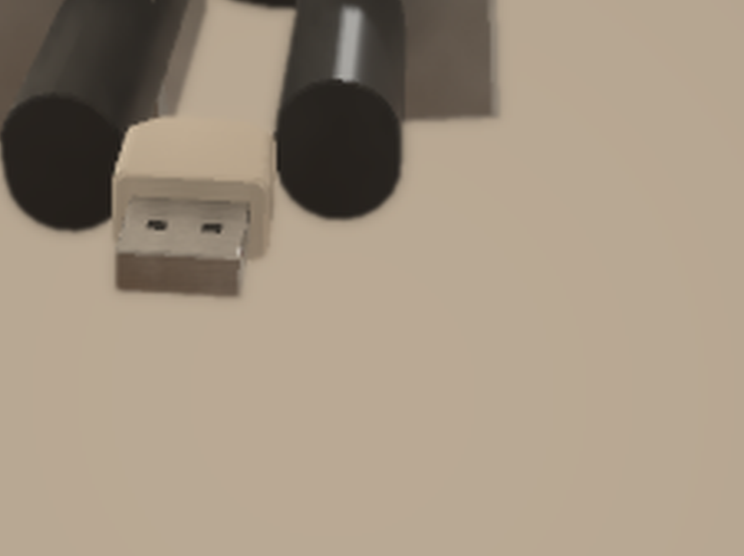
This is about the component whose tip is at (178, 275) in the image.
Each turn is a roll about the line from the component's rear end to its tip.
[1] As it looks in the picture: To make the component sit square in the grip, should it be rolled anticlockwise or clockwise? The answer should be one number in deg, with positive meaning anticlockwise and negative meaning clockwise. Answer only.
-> +7

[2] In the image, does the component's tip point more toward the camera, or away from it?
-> toward
